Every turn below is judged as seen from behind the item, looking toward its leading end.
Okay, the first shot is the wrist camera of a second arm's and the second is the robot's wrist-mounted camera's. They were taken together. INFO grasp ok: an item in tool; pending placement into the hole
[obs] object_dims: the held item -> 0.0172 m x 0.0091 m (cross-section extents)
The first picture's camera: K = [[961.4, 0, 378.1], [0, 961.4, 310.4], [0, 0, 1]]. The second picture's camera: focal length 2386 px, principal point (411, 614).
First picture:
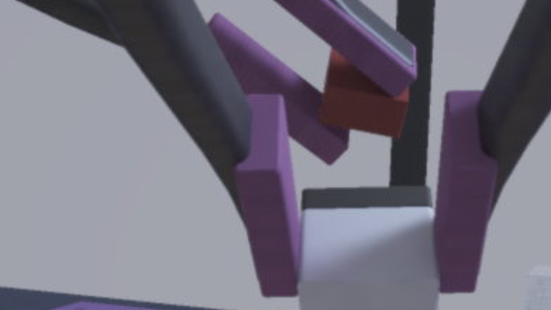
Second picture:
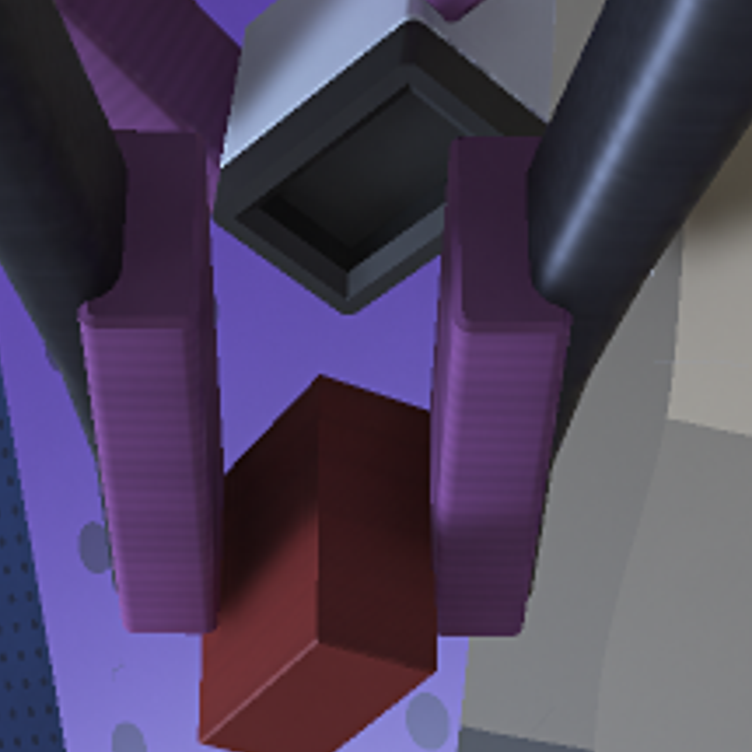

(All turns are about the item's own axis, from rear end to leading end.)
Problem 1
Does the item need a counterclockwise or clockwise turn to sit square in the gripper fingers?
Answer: counterclockwise

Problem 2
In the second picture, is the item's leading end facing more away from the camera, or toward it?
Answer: away
